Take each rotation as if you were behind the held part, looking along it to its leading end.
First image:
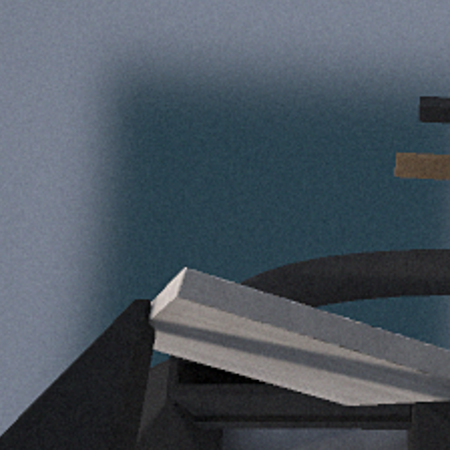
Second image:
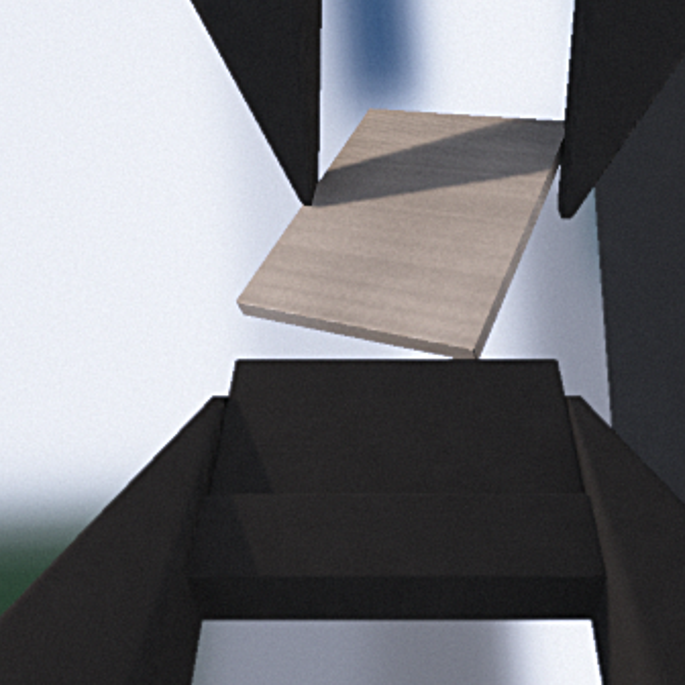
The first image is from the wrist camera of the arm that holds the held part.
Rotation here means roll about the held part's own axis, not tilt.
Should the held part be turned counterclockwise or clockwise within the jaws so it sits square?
counterclockwise
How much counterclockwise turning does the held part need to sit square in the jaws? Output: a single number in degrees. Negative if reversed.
13
